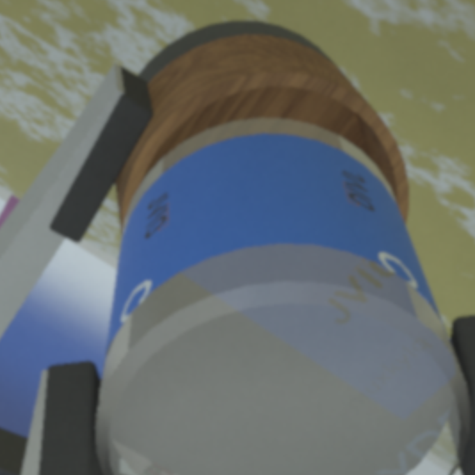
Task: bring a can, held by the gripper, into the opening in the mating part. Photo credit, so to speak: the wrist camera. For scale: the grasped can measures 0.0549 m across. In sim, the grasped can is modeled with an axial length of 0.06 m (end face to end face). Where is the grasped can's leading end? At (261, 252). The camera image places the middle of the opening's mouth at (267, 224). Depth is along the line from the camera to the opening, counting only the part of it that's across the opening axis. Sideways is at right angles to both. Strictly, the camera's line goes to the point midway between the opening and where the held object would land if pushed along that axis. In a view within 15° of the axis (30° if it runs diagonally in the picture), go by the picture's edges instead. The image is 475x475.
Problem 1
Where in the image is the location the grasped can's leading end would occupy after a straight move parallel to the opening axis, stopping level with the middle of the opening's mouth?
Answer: (245, 211)

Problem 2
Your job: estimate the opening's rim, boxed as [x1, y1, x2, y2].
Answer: [134, 86, 396, 337]

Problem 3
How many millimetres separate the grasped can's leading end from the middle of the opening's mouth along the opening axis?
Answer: 19.3 mm

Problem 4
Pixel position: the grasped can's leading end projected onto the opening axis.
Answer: (285, 265)

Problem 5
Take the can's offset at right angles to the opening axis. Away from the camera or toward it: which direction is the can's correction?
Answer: Away from the camera.

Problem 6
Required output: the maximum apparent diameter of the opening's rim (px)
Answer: 270 px

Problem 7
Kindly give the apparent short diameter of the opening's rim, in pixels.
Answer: 243 px

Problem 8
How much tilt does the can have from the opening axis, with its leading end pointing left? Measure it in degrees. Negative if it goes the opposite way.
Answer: -7

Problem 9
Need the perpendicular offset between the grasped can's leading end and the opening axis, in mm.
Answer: 5.8 mm
